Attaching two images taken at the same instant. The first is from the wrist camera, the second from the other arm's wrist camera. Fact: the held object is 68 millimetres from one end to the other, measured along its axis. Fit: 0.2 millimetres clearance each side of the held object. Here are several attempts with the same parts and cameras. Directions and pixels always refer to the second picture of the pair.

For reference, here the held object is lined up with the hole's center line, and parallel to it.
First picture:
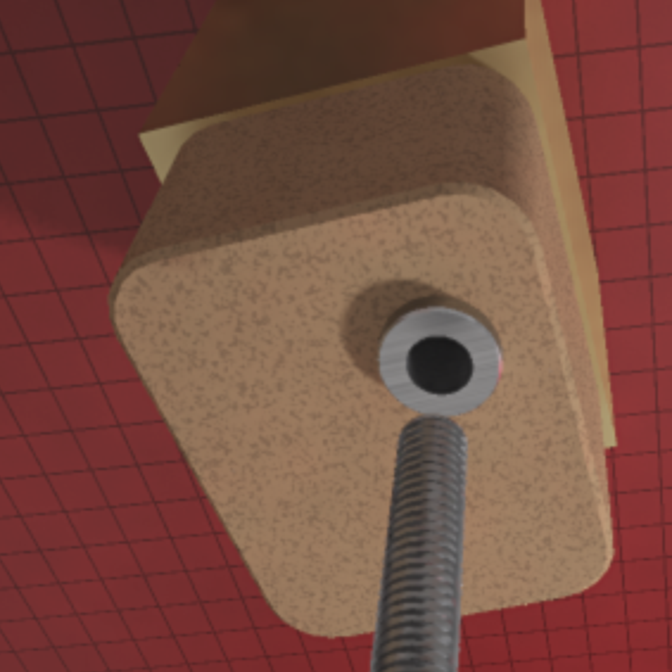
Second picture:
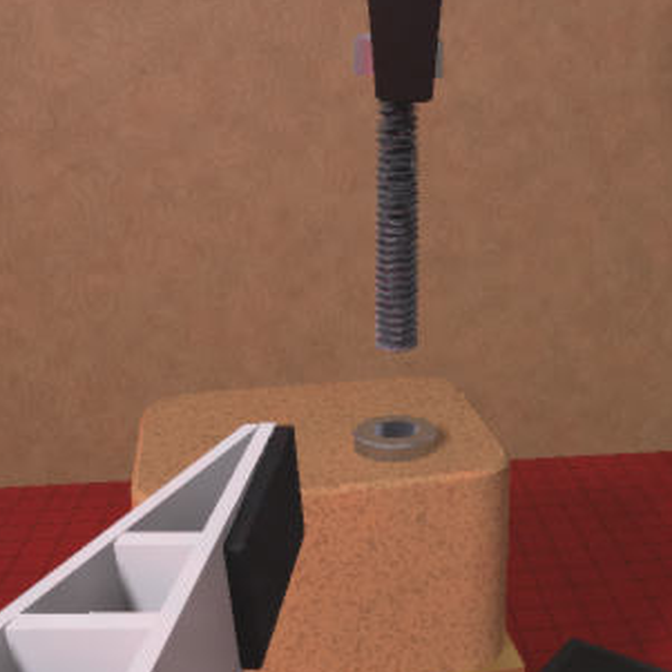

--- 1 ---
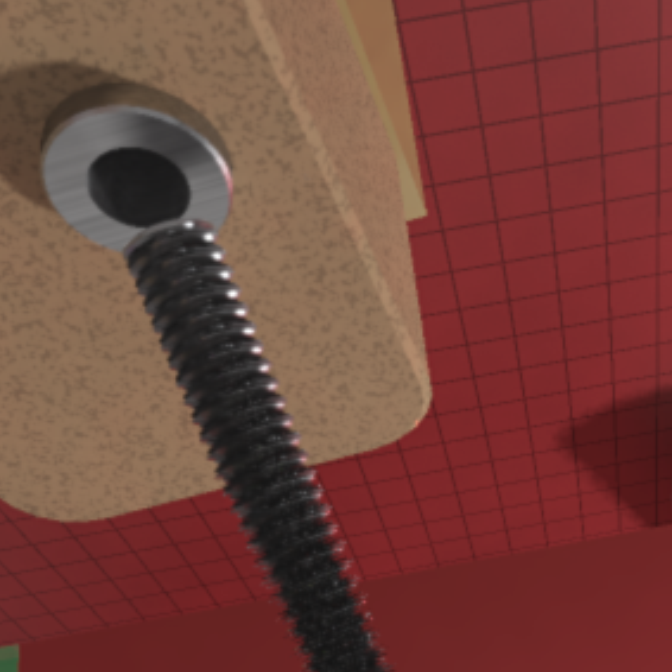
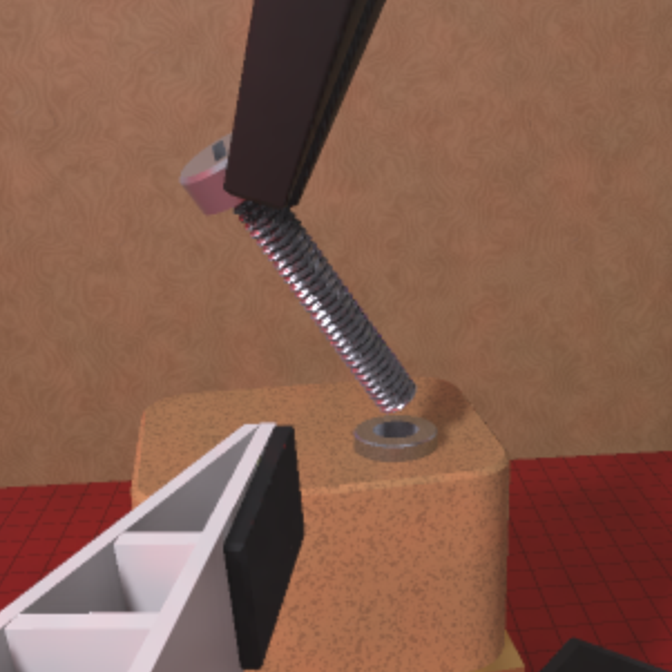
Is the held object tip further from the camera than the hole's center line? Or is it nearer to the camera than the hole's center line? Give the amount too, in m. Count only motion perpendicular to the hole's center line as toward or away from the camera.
nearer, 0.003 m
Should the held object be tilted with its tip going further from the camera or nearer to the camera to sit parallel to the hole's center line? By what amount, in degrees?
nearer, 16 degrees
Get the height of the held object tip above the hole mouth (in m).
0.008 m

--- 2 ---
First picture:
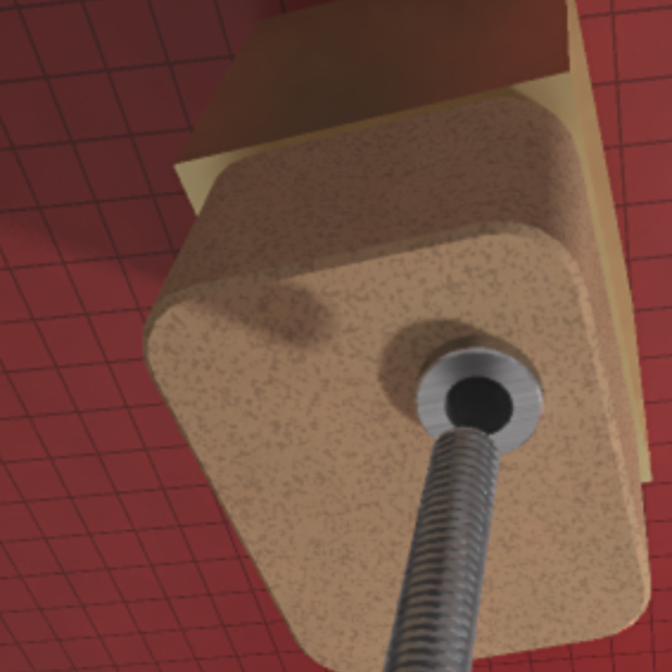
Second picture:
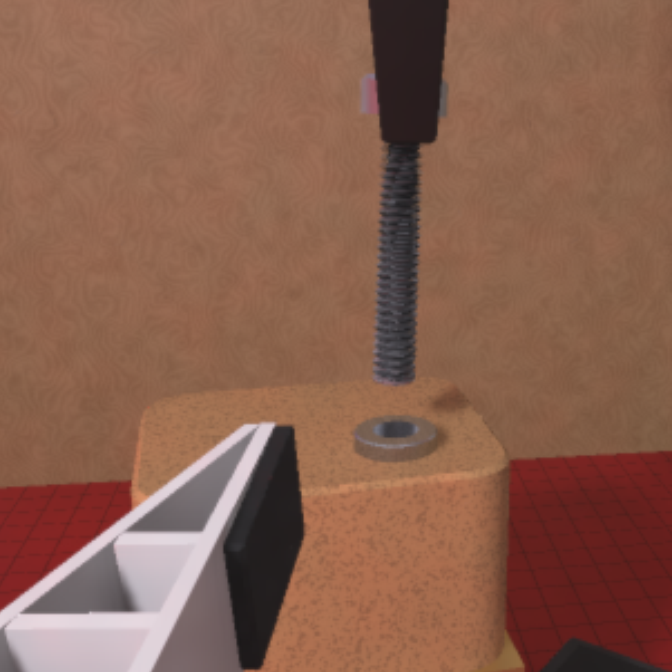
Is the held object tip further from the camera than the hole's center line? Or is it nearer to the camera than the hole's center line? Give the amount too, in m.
further, 0.001 m
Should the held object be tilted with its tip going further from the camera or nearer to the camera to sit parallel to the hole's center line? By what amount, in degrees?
further, 3 degrees
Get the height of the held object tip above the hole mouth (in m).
0.011 m

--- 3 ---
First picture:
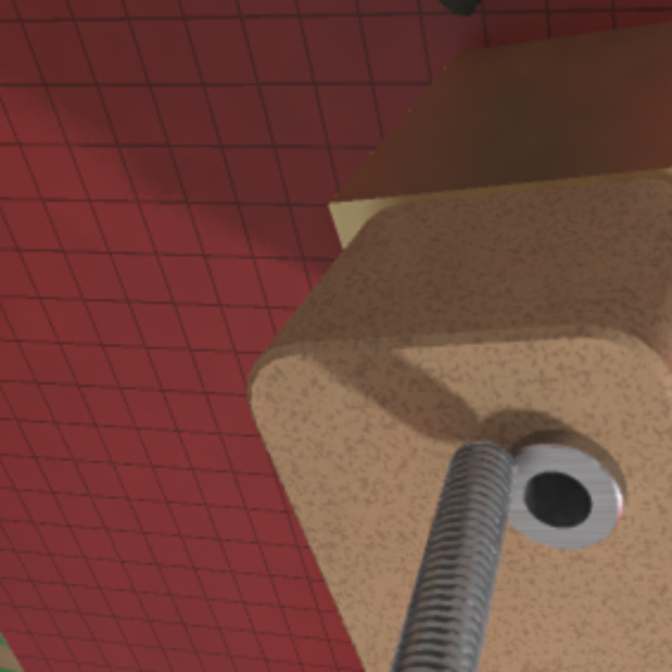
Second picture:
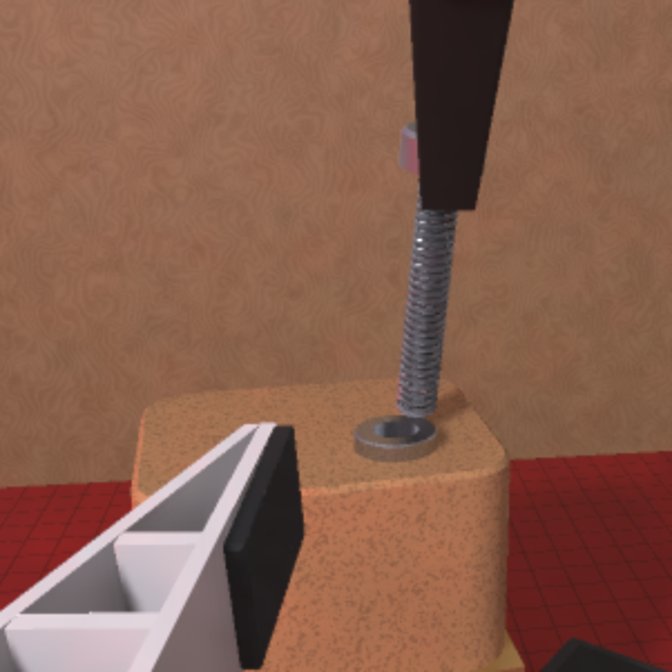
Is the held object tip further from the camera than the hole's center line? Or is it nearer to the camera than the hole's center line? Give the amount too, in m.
further, 0.011 m
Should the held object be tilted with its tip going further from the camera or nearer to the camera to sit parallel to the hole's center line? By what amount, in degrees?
nearer, 9 degrees
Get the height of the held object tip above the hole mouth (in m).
0.001 m

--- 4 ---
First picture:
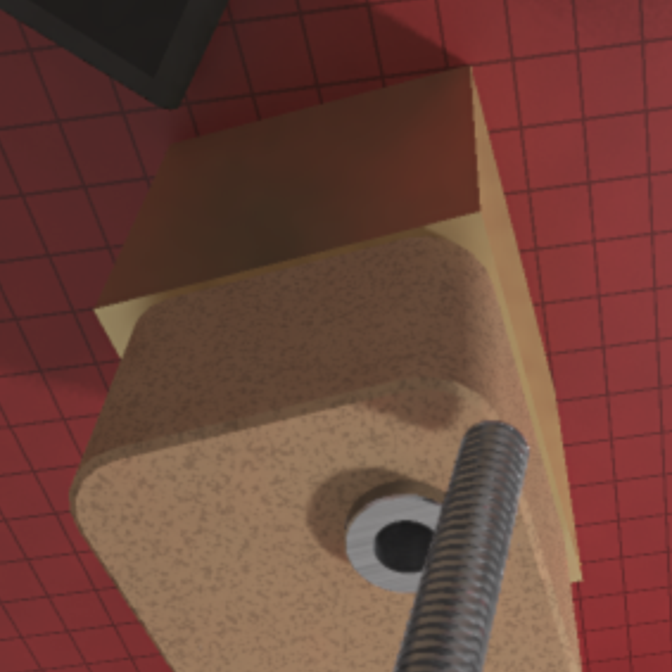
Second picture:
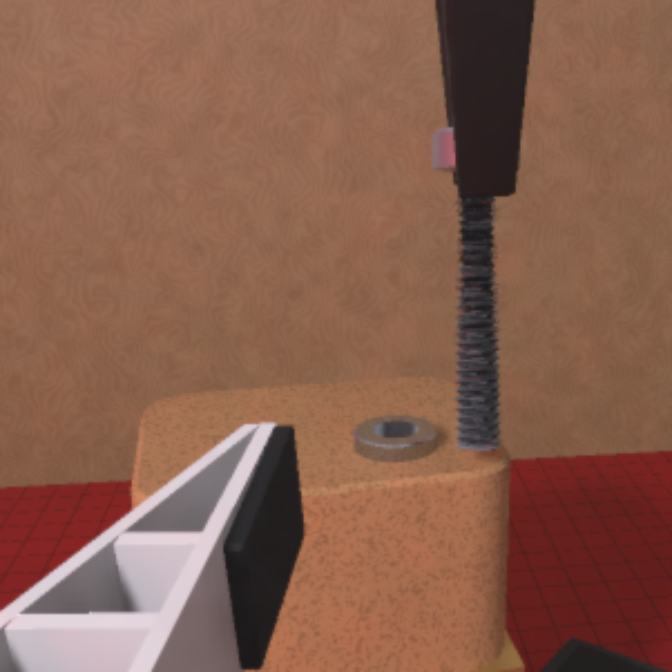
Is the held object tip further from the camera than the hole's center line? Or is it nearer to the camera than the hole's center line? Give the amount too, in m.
nearer, 0.014 m
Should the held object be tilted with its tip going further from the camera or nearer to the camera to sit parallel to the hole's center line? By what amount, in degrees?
further, 11 degrees
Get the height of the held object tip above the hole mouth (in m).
0.001 m

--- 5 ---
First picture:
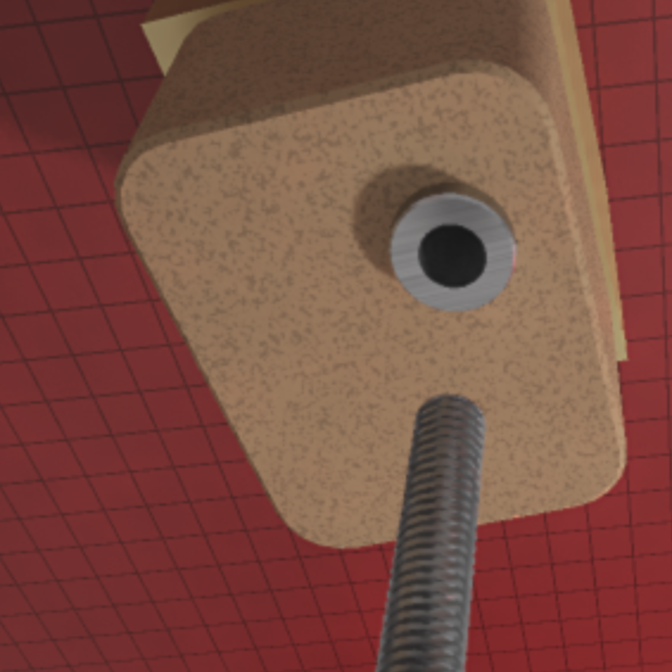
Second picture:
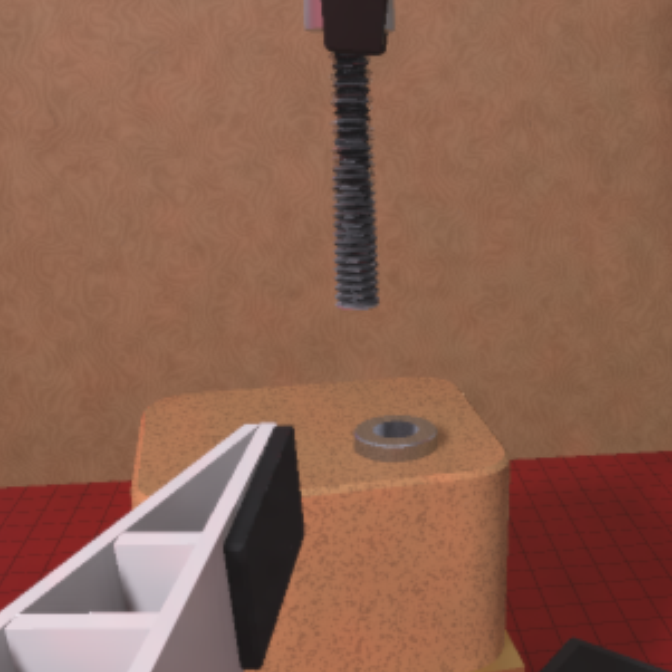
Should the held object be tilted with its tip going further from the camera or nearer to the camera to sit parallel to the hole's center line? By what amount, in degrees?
further, 3 degrees
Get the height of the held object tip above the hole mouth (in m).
0.029 m
